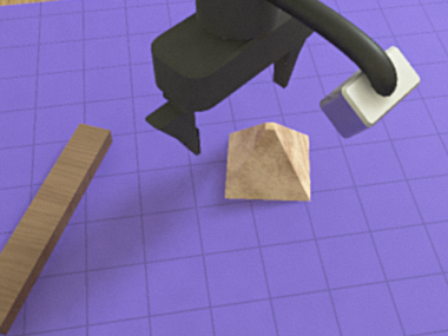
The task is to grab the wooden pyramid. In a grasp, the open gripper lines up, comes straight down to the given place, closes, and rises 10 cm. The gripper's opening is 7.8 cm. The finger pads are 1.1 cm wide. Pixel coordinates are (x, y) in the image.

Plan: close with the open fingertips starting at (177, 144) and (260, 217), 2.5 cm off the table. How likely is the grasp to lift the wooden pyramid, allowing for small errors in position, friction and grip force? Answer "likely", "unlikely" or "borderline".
unlikely
